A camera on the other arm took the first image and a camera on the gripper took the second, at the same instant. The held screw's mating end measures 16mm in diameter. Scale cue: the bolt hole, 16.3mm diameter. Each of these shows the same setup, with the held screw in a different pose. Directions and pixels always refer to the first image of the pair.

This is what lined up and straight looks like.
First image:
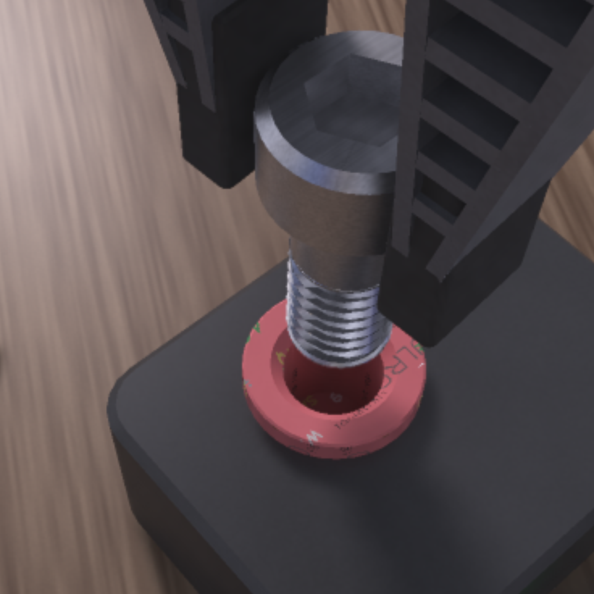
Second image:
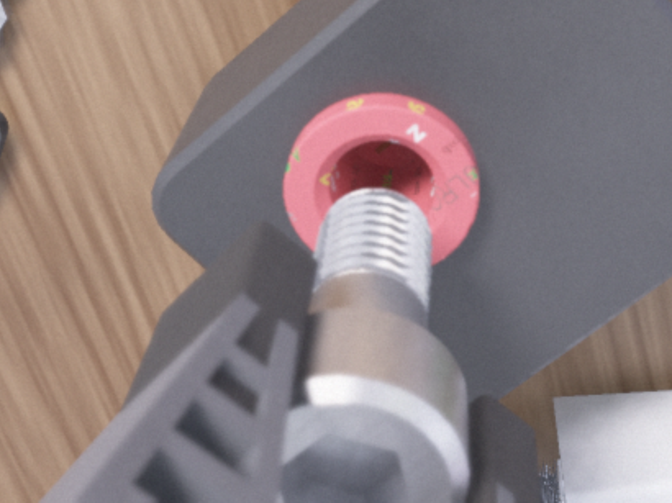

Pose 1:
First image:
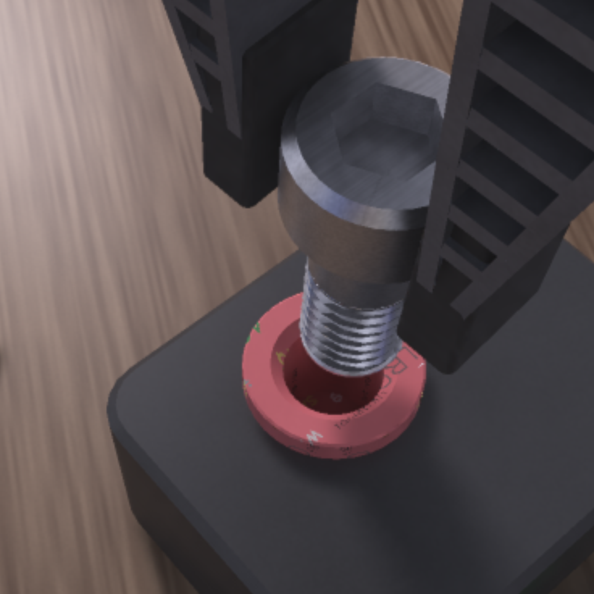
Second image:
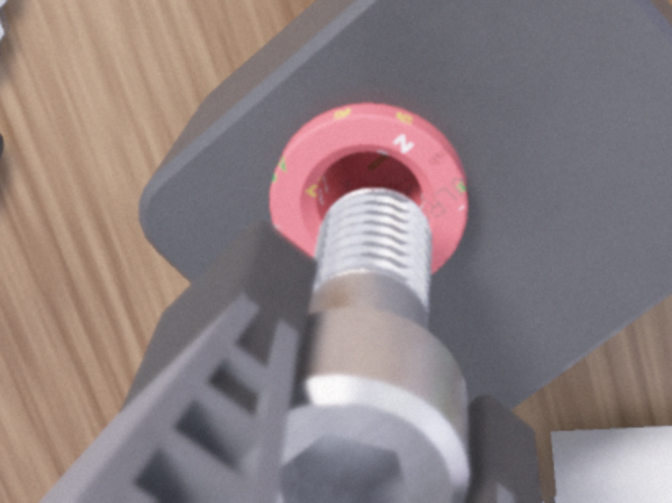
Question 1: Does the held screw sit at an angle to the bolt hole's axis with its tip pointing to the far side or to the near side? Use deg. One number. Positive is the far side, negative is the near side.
3
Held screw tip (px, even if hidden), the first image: [350, 333]
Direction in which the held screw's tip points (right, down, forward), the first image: [-0.01, 0.44, 0.90]

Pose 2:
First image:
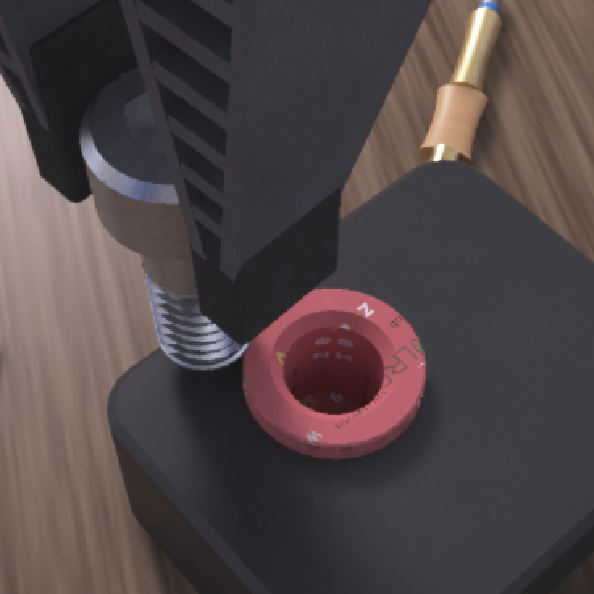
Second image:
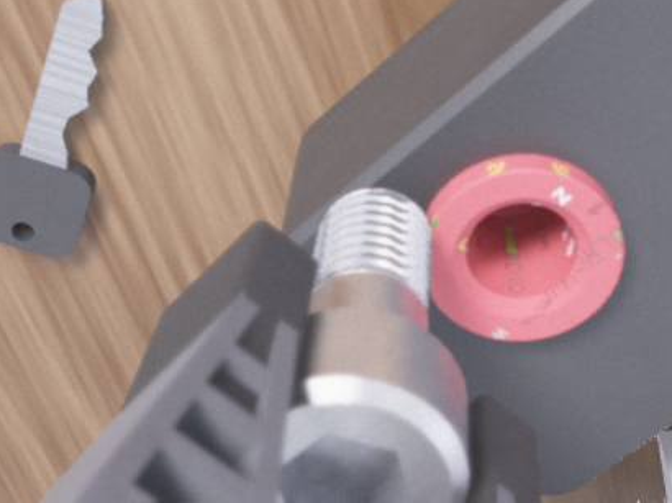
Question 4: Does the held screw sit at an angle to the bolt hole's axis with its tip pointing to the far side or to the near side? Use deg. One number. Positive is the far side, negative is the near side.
-2
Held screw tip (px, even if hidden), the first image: [205, 331]
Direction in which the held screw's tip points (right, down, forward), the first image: [0.04, 0.52, 0.85]

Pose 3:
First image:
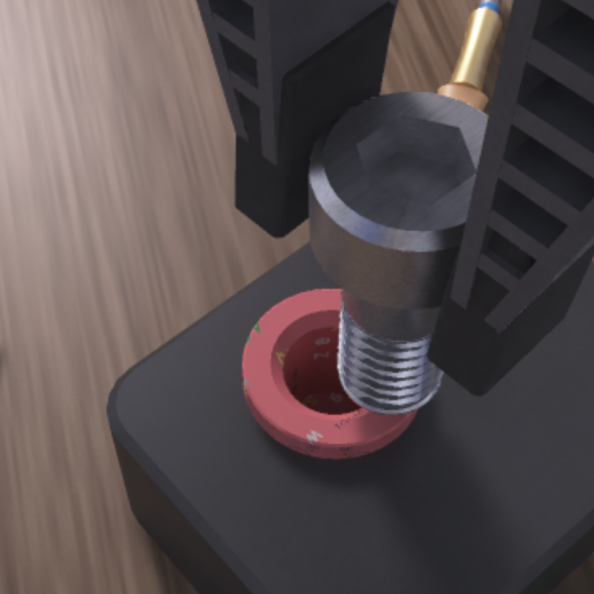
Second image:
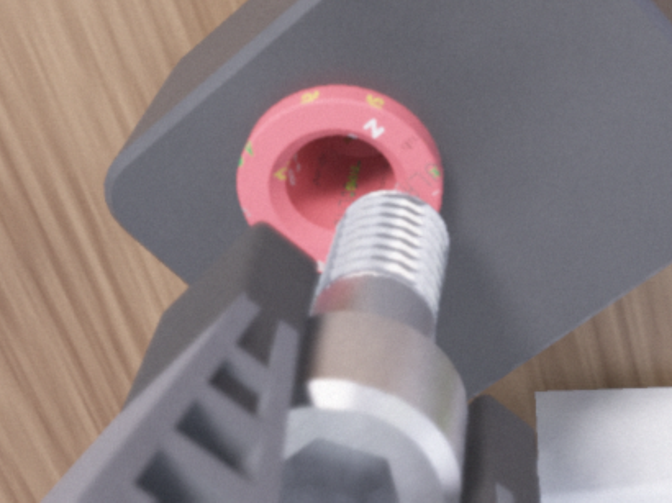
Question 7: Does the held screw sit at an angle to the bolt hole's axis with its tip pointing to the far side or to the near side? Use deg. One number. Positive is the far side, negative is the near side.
-1
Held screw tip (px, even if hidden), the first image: [389, 373]
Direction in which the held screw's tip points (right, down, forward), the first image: [0.04, 0.52, 0.85]

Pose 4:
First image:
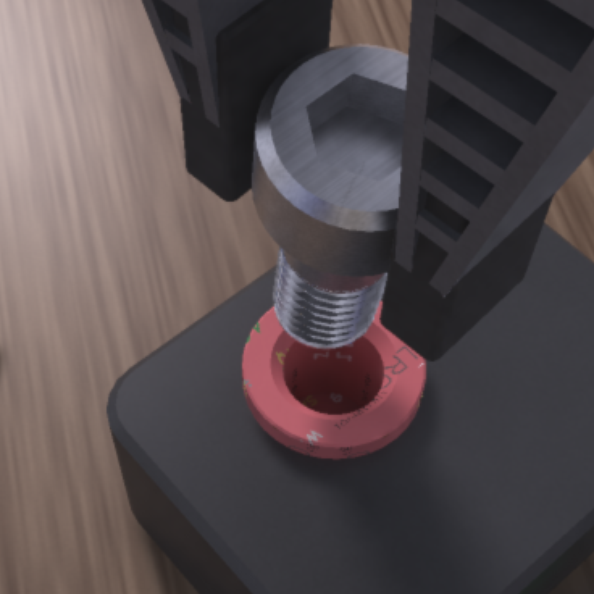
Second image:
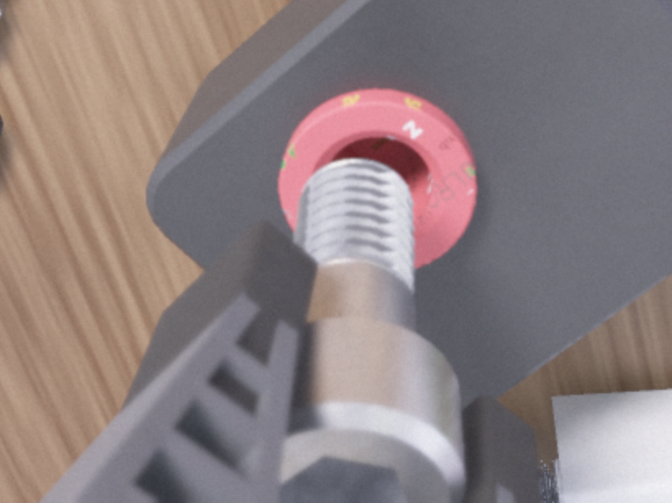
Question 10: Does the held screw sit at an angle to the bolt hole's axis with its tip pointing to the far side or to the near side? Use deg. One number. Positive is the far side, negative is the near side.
8
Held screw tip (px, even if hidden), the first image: [323, 303]
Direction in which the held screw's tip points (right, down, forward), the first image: [-0.04, 0.35, 0.93]

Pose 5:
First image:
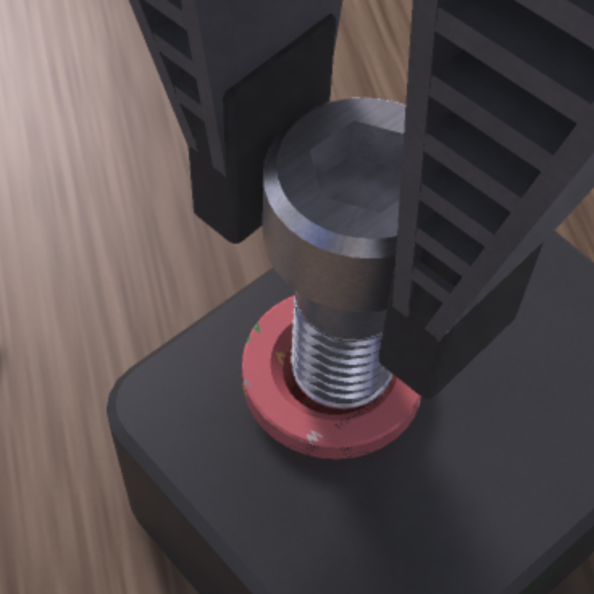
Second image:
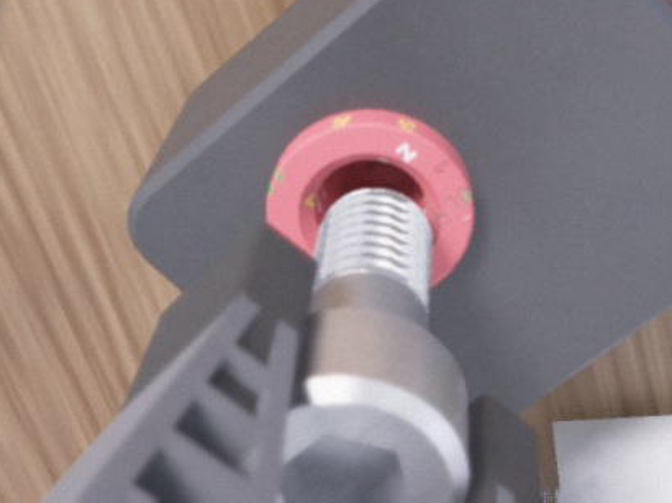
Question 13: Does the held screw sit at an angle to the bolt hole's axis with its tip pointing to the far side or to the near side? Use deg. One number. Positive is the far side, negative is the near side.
0
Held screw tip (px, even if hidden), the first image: [341, 366]
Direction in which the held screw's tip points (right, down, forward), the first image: [0.01, 0.49, 0.87]
